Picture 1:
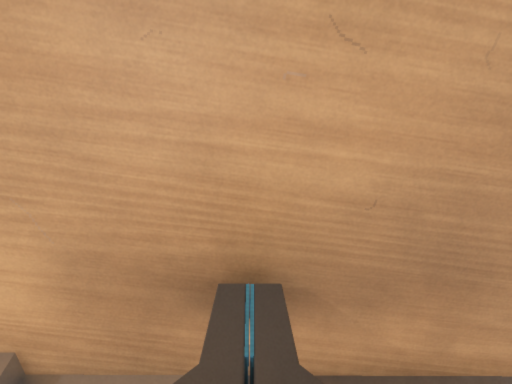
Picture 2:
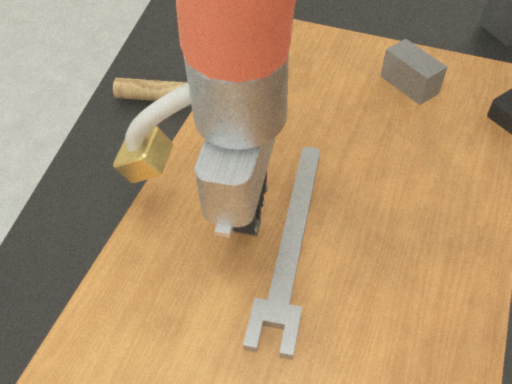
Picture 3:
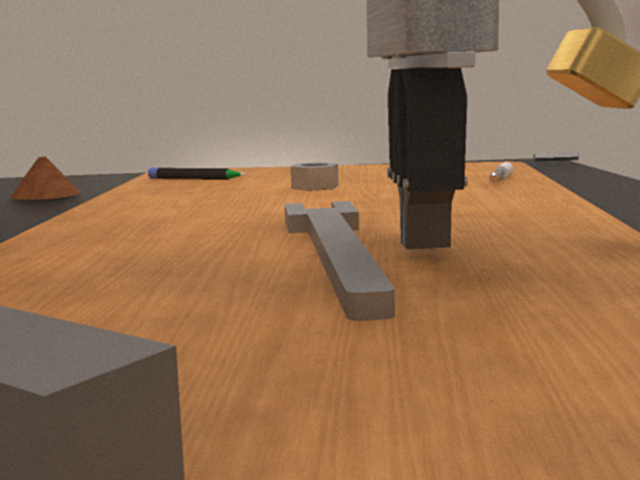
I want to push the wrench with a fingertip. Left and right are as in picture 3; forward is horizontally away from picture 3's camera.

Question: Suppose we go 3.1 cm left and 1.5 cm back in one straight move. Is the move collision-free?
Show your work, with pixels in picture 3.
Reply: Path of the gripper's tip: (425, 245) to (361, 253)
Height above the table: 0.5 cm to 0.5 cm
After 2.4 cm, a finger hits the wrench at (358, 251).
Answer: No.
